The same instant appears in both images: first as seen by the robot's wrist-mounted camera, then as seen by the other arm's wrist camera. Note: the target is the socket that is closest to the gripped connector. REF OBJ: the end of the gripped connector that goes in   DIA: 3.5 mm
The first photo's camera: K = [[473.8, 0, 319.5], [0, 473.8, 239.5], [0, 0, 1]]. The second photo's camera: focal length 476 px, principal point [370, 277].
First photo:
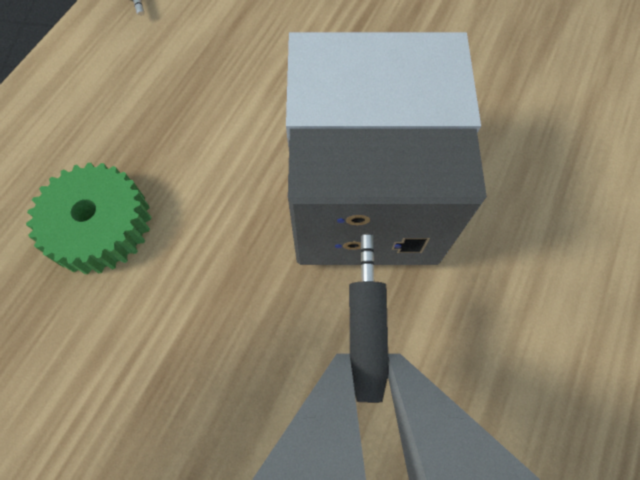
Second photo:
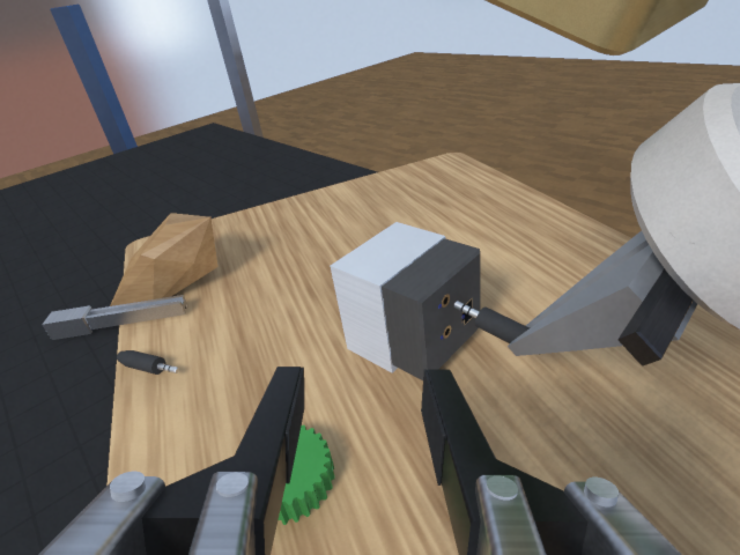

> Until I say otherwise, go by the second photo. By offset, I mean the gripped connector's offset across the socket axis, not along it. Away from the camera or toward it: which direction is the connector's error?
Away from the camera.

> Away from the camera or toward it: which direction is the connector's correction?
Toward the camera.

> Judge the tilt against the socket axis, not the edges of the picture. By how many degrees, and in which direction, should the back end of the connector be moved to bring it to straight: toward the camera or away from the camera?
4°, toward the camera

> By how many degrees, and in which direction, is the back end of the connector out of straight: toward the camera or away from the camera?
4°, away from the camera

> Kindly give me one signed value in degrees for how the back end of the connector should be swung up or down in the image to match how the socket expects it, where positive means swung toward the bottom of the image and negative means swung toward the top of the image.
-5°

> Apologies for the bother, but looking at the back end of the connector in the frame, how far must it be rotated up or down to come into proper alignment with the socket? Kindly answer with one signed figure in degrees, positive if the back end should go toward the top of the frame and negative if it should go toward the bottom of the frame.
+5°
